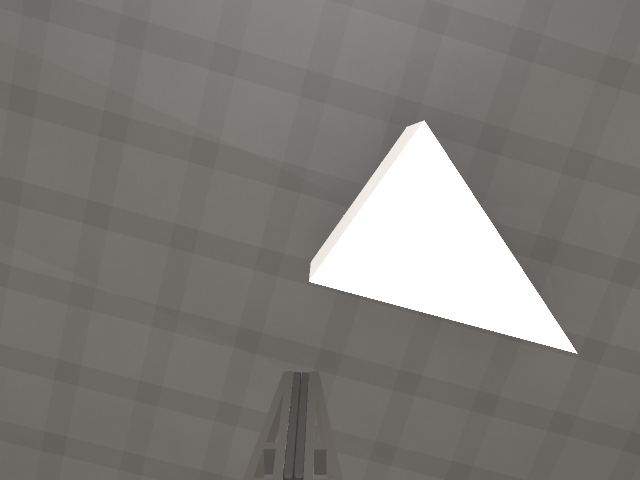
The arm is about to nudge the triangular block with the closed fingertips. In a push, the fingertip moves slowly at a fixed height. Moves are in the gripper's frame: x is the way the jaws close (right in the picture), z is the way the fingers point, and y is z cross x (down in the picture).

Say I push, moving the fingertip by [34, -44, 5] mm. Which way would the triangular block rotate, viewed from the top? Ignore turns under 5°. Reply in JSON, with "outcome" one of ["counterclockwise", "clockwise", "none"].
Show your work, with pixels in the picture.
The push goes from [301, 380] to [425, 230].
In the picture, it goes mostly up.
The center of mass is at [428, 247]. Projected to the push's height, it's at [432, 250].
The push's line passes left of the center of mass.
Pushing up, left of the center of mass, turns it clockwise.
Answer: {"outcome": "clockwise"}
